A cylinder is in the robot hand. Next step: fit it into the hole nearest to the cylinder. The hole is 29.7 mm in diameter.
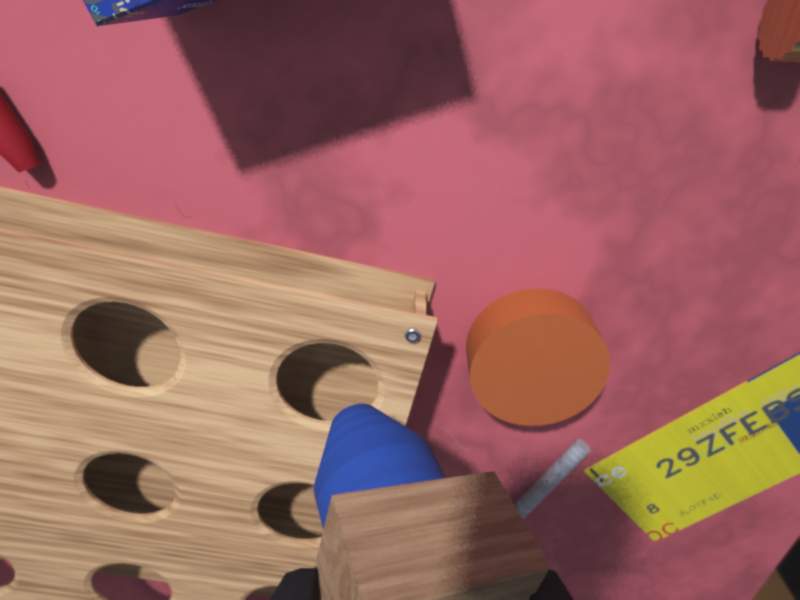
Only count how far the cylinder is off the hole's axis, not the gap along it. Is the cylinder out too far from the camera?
No

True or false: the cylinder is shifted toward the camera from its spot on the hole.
True

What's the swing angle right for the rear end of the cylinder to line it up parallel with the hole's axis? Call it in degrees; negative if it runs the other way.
-21

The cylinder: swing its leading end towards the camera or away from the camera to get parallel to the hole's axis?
Away

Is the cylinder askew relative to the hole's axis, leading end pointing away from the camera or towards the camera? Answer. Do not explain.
Towards

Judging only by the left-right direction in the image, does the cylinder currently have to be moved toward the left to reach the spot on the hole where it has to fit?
Yes

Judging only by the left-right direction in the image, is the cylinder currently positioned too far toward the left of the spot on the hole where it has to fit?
No

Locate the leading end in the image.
(355, 421)

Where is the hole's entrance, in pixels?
(326, 387)

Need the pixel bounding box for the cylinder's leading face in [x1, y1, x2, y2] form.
[330, 403, 378, 439]

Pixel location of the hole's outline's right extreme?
(377, 395)

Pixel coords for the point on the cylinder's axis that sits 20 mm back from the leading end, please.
(378, 483)

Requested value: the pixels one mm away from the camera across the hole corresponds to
2.7

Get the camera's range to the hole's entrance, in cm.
16.4 cm

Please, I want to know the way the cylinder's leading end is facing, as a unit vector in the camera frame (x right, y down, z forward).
[-0.35, -0.55, 0.76]

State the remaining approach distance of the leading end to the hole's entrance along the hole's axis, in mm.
17.7 mm

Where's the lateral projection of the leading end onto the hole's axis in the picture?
(317, 430)

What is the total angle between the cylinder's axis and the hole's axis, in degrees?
21
